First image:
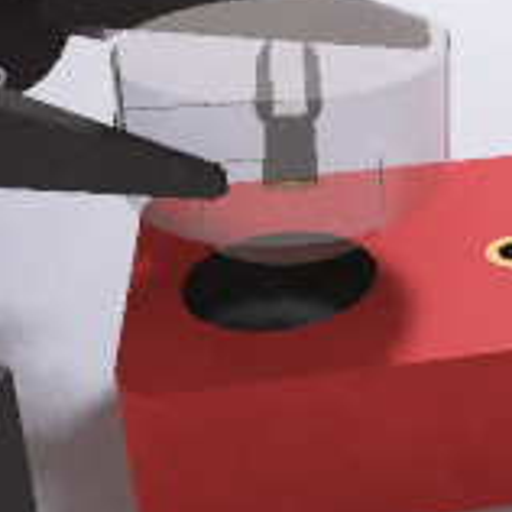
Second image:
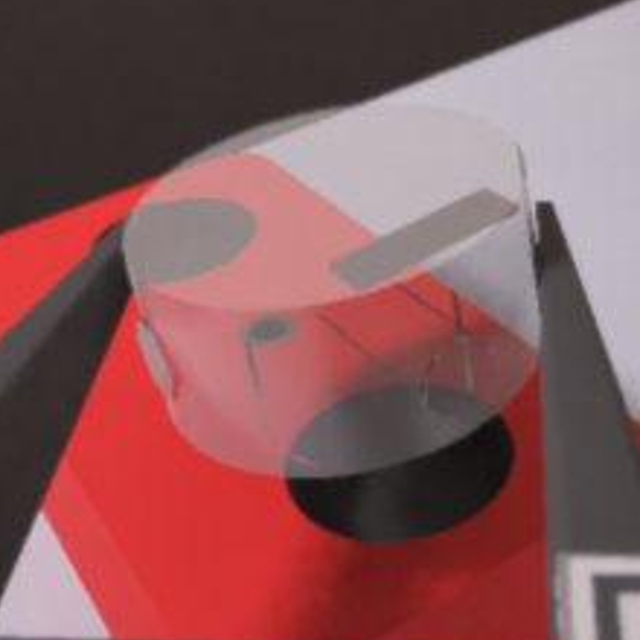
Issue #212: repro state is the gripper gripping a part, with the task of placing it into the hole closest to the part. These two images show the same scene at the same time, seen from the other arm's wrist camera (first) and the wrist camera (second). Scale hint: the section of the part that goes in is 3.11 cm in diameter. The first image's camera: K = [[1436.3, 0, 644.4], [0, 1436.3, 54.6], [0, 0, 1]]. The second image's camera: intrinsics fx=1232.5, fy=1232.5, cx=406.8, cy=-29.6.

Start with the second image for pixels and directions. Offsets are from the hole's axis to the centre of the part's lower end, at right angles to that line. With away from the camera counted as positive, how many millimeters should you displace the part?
-2 mm
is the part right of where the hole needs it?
no
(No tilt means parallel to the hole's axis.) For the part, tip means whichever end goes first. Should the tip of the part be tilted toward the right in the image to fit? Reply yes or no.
no
